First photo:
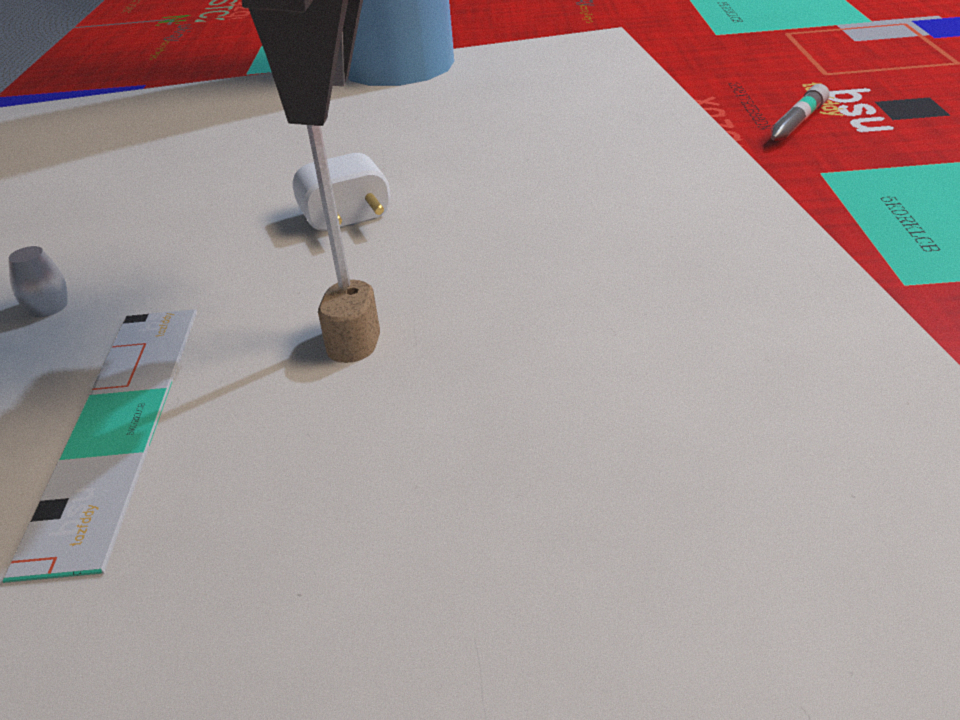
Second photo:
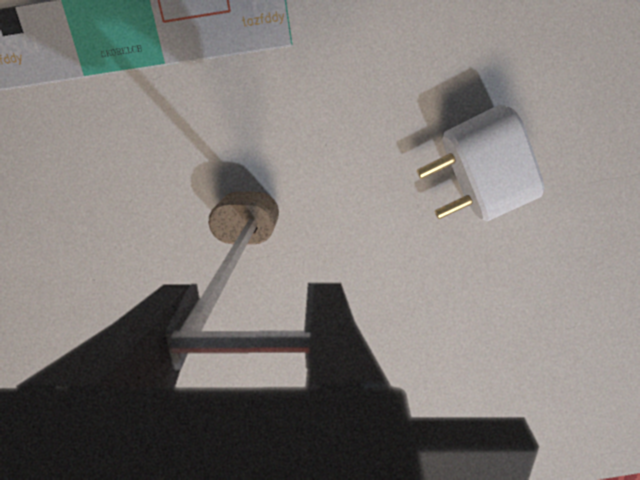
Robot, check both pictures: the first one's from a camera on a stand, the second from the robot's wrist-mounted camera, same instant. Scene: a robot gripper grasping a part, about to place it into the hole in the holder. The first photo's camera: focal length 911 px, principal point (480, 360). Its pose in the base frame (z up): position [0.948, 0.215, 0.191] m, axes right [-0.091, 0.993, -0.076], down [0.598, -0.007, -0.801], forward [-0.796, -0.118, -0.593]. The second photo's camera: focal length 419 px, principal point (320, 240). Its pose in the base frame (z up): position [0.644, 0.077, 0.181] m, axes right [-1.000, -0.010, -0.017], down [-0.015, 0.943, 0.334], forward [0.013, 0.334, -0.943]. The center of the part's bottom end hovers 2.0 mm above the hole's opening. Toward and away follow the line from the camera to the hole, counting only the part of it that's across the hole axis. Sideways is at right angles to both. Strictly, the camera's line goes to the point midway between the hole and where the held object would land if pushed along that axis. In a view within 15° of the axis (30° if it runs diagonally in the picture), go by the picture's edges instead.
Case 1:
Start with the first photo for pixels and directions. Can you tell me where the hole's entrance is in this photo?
(352, 291)
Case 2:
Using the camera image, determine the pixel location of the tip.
(344, 285)
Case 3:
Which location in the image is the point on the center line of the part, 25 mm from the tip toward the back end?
(332, 224)
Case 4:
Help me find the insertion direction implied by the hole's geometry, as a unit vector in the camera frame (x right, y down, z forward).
[0.08, 0.80, 0.59]
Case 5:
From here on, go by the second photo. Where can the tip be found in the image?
(252, 223)
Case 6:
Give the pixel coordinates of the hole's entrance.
(251, 228)
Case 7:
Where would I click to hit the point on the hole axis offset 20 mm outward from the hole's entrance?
(242, 245)
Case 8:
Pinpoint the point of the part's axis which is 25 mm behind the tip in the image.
(240, 245)
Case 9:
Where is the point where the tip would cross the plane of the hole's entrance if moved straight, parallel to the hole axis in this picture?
(253, 222)
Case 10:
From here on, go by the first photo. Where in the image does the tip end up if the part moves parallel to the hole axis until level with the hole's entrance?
(345, 290)
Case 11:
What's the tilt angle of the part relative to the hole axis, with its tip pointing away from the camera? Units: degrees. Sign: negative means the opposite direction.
0
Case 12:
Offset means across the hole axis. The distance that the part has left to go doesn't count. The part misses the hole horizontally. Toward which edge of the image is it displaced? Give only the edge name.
left
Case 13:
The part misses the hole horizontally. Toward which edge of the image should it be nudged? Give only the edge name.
right
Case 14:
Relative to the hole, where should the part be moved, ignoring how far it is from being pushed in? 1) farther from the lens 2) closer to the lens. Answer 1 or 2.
2
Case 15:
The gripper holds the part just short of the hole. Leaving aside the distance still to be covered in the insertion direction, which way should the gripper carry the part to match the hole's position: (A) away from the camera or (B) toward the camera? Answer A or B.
B
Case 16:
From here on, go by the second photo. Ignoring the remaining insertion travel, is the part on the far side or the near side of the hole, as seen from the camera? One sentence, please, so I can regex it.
It is on the near side.
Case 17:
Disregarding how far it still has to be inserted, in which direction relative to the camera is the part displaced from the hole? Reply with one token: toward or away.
toward
